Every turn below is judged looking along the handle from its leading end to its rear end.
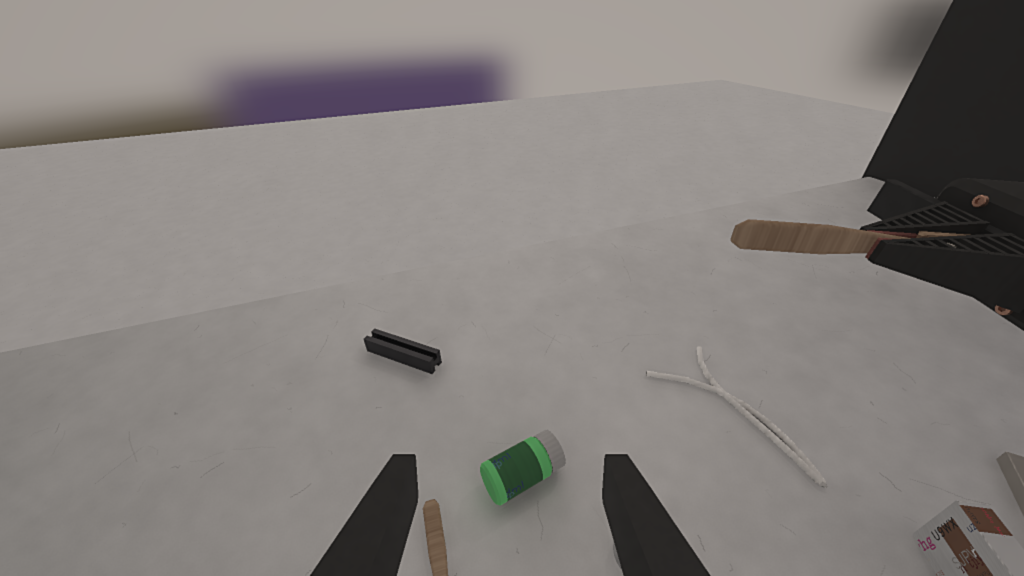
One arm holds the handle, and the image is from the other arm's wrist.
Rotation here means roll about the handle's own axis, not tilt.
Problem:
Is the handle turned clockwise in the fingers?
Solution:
no
